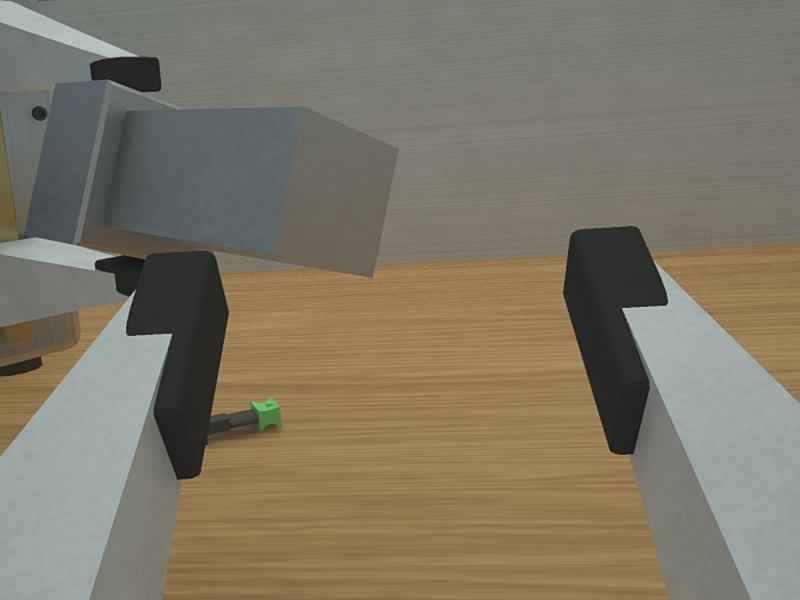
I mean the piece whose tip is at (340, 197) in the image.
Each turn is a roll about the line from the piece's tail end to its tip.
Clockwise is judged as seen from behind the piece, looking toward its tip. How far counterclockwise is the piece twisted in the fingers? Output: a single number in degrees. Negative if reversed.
+20
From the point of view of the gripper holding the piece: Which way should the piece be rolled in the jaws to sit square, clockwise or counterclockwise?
Clockwise
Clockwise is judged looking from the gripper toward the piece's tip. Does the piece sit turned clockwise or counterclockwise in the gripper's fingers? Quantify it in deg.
Counterclockwise, 20°
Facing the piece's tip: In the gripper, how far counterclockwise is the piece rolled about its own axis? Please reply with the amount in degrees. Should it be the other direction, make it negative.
-20
